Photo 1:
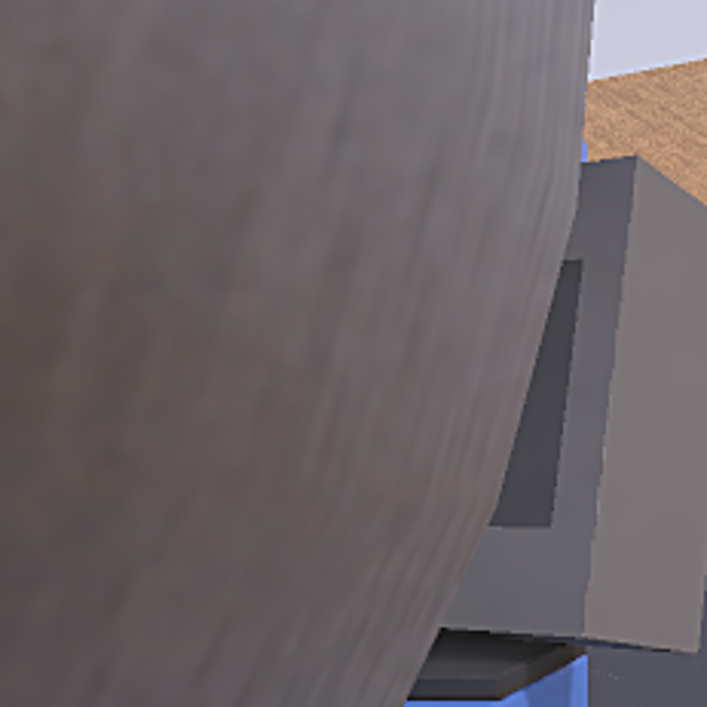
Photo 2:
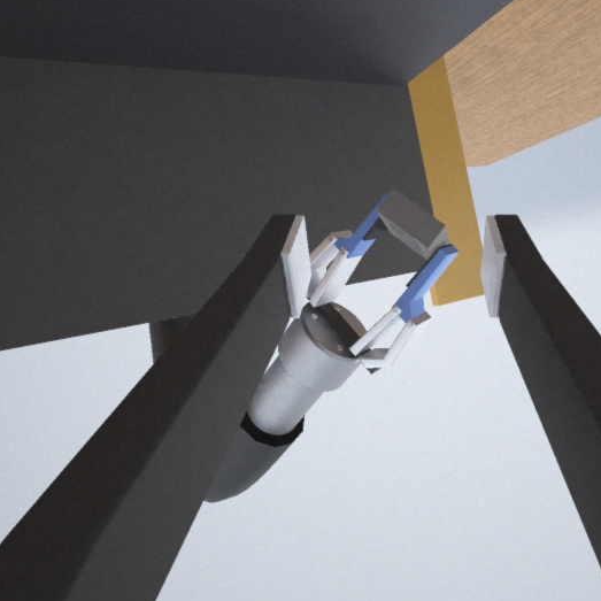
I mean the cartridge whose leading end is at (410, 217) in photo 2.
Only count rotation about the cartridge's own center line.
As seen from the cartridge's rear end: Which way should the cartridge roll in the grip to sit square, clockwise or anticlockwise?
anticlockwise
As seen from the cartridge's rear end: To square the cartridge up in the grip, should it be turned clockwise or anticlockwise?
anticlockwise
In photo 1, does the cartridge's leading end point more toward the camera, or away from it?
away
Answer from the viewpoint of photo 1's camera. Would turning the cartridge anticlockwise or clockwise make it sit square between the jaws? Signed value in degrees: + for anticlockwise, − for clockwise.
9
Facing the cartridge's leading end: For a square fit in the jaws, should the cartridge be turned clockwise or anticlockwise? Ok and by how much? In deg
9 degrees clockwise
